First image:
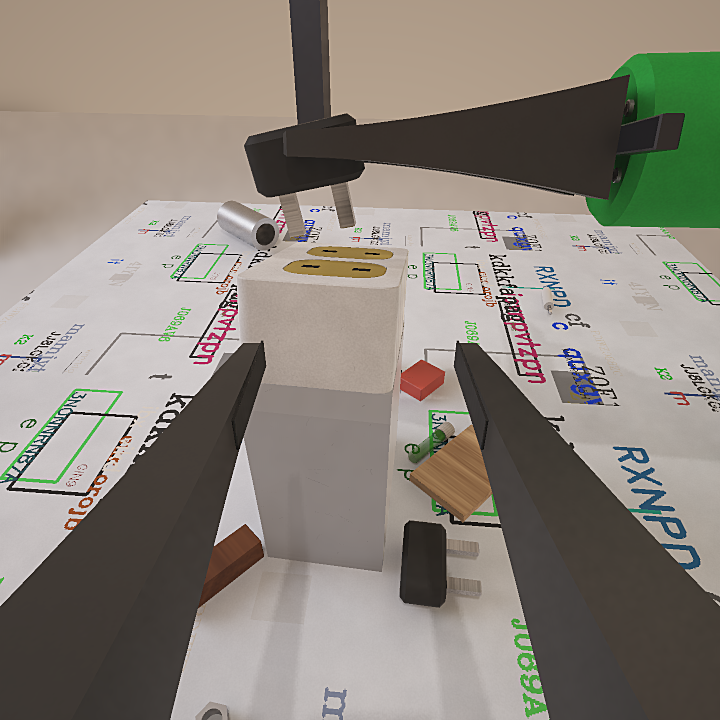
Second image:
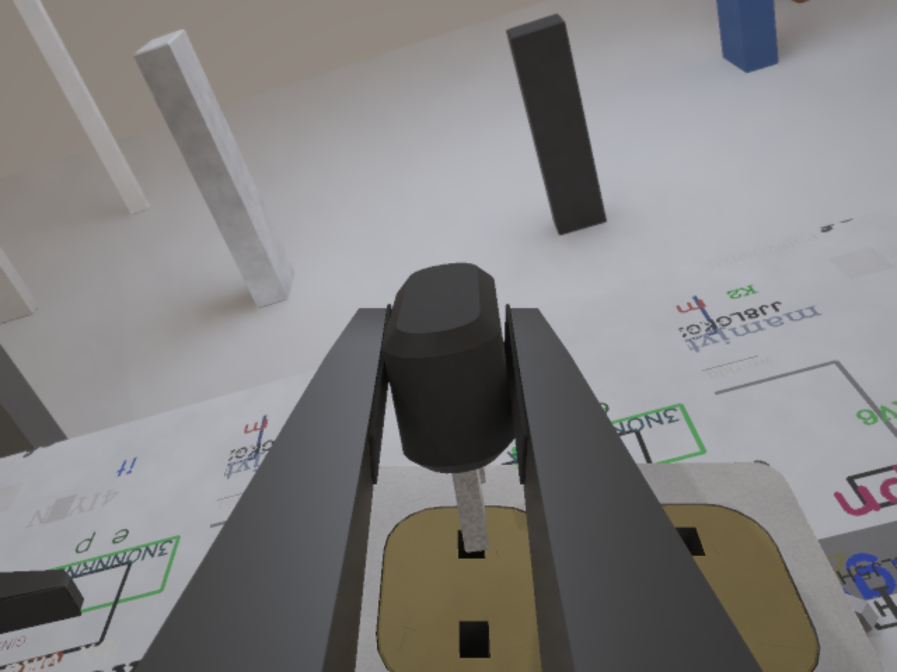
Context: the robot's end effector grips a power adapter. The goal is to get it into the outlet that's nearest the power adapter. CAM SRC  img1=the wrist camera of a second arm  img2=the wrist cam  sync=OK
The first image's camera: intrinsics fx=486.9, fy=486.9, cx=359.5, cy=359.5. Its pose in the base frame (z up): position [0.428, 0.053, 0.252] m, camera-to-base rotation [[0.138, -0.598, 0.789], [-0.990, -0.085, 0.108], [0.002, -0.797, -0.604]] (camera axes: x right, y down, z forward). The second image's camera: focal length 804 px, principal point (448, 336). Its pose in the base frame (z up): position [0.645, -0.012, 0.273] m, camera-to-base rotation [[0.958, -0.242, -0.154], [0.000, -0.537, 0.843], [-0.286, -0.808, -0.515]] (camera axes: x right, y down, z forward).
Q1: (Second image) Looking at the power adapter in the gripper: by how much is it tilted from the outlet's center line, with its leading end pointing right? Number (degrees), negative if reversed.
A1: 9
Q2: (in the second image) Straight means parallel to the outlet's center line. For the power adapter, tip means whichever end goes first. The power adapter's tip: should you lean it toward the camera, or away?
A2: away
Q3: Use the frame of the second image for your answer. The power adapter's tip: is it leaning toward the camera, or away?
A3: toward
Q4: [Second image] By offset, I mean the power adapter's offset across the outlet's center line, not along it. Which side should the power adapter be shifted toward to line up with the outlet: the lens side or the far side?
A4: the lens side
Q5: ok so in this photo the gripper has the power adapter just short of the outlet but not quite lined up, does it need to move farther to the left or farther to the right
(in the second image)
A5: farther to the left
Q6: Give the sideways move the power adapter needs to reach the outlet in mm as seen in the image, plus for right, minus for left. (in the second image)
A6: -0.7 mm
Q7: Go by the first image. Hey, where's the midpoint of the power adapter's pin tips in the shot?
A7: (323, 231)
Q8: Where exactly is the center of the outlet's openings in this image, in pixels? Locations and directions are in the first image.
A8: (336, 268)
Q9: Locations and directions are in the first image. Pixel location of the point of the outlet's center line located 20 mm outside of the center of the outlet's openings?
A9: (337, 219)
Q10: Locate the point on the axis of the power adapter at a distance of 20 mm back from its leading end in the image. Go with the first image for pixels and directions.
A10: (311, 182)
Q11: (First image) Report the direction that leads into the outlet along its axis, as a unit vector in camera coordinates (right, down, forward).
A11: [-0.04, 0.93, 0.37]
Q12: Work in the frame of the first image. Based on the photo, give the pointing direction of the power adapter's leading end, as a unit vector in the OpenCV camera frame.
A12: [0.21, 0.86, 0.46]
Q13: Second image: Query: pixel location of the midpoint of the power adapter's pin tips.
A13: (476, 507)
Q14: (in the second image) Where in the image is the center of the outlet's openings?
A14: (472, 588)
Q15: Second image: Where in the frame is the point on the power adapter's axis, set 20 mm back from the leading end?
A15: (460, 408)
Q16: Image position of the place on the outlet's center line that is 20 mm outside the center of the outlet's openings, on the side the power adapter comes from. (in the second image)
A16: (472, 510)
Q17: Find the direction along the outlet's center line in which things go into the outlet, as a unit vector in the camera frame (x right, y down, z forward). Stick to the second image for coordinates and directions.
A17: [0.02, 0.84, 0.54]
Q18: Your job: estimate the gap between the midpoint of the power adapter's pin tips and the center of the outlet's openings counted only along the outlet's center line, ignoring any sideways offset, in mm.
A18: 14.8 mm
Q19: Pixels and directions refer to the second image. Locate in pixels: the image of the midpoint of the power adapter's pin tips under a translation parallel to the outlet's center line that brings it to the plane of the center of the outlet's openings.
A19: (476, 563)
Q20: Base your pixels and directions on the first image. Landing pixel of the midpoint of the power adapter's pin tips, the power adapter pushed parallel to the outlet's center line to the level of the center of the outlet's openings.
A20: (322, 266)
